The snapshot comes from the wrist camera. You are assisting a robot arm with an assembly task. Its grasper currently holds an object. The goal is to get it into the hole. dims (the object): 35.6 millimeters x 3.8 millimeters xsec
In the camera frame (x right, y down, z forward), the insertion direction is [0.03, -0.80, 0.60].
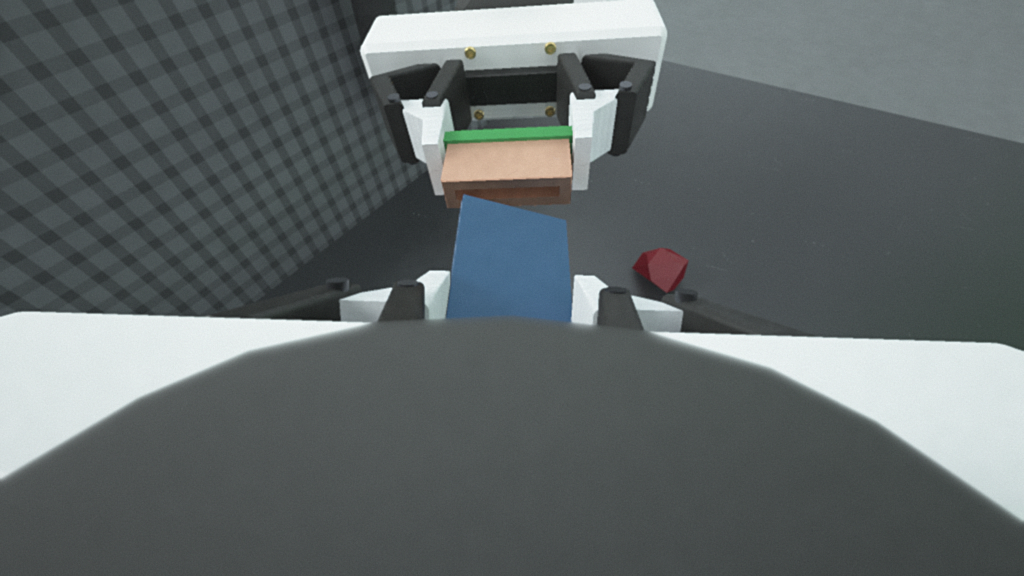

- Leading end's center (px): (514, 211)
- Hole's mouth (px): (507, 193)
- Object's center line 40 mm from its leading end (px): (511, 310)
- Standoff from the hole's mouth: 0.0092 m
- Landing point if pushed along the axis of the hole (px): (515, 192)
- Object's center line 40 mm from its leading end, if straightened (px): (511, 310)

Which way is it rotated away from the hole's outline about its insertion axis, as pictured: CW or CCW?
CW

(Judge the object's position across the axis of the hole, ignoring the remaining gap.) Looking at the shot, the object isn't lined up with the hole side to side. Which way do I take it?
Left

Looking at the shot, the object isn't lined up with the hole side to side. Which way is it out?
Right

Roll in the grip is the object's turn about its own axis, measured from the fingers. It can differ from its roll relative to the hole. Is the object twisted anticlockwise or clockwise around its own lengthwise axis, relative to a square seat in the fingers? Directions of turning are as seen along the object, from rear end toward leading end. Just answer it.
Clockwise
